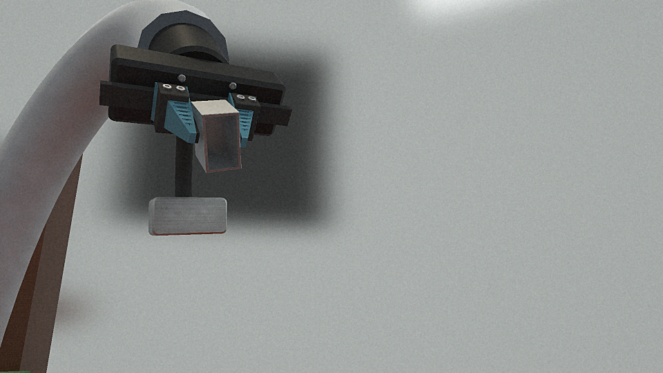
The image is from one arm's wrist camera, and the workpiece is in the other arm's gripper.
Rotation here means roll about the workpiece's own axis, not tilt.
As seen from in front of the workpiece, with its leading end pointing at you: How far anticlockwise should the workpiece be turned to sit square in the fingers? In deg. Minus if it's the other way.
-11.0
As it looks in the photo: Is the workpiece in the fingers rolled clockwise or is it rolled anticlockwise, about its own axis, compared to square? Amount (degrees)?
11.0° anticlockwise
